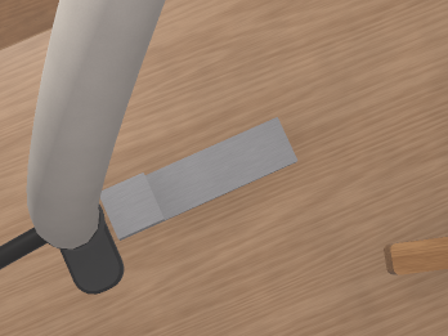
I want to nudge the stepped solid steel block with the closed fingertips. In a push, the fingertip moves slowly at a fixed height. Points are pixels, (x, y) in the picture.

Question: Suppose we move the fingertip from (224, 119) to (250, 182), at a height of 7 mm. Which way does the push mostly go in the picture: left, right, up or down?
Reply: down

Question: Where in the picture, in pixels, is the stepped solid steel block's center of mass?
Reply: (175, 188)

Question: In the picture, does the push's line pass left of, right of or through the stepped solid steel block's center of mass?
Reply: Right of it

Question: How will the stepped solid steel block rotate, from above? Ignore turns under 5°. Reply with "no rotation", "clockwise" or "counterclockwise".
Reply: clockwise
